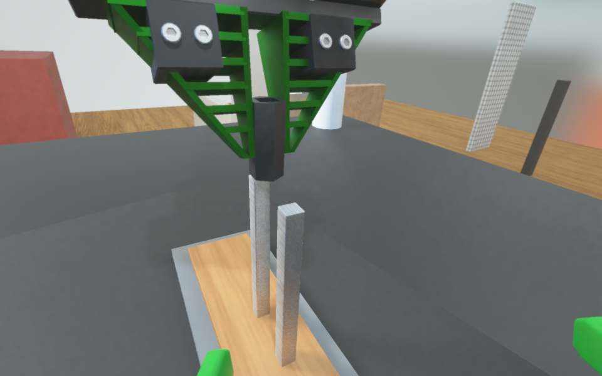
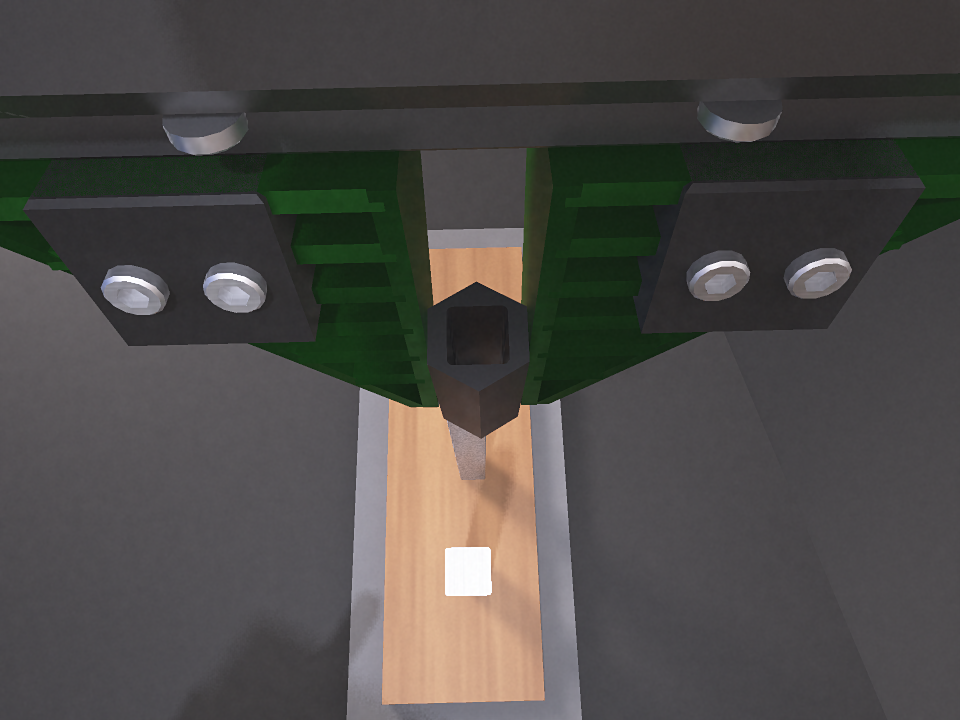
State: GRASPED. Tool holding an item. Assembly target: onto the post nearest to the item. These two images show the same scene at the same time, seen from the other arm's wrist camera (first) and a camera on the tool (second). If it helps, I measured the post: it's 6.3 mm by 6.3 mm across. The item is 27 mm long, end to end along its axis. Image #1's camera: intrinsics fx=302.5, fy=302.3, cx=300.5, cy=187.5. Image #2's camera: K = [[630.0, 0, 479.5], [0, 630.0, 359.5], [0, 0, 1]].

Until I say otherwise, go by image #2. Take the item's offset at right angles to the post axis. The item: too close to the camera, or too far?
Too close
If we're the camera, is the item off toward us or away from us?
toward us
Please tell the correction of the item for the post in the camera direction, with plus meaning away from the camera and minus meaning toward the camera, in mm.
+1 mm
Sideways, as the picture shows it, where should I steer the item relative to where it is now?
Further left
